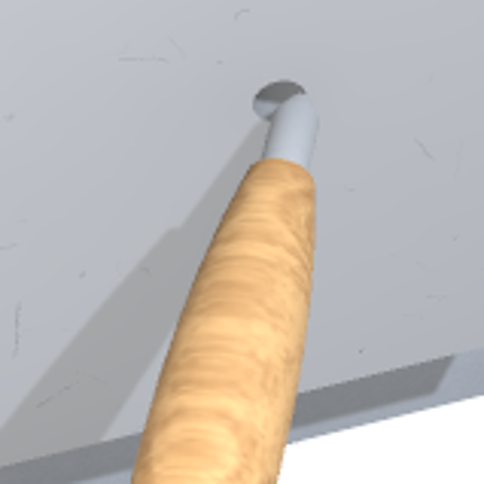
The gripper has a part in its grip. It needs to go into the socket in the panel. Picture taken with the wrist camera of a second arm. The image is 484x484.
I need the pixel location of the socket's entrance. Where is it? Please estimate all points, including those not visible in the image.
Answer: (279, 101)
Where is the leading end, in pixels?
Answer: (301, 101)
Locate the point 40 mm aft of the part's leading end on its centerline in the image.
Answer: (220, 418)
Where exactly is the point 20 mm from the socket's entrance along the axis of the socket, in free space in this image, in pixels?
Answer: (319, 242)
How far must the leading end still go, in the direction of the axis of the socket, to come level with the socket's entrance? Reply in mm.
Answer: 0.8 mm
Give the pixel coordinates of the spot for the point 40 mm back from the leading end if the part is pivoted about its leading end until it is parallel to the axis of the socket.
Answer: (391, 408)
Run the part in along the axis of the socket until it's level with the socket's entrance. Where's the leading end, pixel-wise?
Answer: (299, 95)
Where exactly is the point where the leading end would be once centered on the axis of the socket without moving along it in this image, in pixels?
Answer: (281, 106)
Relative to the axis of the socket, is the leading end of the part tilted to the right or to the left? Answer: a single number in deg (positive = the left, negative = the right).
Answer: -21.4
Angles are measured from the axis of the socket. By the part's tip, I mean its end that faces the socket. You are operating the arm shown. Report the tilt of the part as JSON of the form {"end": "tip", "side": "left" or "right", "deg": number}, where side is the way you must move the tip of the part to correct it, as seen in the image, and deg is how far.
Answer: {"end": "tip", "side": "left", "deg": 21.4}
